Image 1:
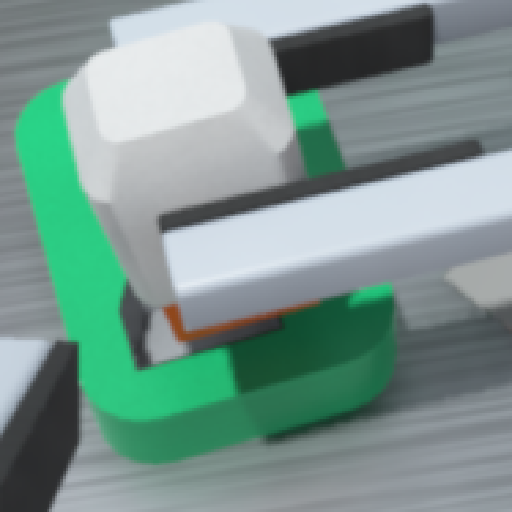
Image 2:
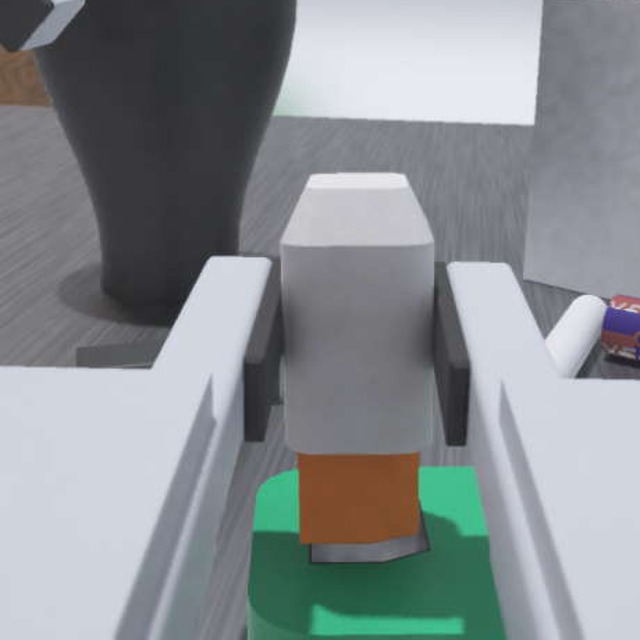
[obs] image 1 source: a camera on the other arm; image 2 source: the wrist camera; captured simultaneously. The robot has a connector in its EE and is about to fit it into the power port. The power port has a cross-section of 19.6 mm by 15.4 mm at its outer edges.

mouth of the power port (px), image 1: [194, 299]
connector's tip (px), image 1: [236, 275]
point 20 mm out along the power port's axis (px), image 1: [175, 217]
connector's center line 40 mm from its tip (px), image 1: [172, 101]
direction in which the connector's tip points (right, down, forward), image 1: [0.13, 0.40, 0.91]
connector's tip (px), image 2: [360, 512]
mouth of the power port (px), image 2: [367, 524]
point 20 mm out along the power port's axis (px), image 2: [370, 390]
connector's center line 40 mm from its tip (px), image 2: [357, 211]
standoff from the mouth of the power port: 5.1 mm
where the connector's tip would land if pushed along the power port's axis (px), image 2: [359, 546]
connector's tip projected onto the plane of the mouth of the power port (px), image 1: [240, 295]
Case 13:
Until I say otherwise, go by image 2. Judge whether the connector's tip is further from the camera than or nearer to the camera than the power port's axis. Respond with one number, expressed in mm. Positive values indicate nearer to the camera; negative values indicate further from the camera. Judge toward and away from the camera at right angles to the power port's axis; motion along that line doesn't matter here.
+6.0
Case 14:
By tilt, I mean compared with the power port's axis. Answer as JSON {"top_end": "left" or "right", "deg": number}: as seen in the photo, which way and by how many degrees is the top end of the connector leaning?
{"top_end": "left", "deg": 2}
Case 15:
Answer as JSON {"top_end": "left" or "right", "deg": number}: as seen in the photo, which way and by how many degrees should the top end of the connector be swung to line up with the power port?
{"top_end": "right", "deg": 2}
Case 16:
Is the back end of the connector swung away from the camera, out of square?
Yes
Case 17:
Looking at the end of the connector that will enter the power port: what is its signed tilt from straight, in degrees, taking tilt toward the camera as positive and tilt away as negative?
5°
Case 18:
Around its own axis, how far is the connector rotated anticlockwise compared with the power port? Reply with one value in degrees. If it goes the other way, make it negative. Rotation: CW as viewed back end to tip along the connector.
-3
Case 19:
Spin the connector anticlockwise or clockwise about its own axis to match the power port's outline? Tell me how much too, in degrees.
anticlockwise, 3°
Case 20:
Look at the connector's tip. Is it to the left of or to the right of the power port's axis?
left
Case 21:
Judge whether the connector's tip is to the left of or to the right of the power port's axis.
left
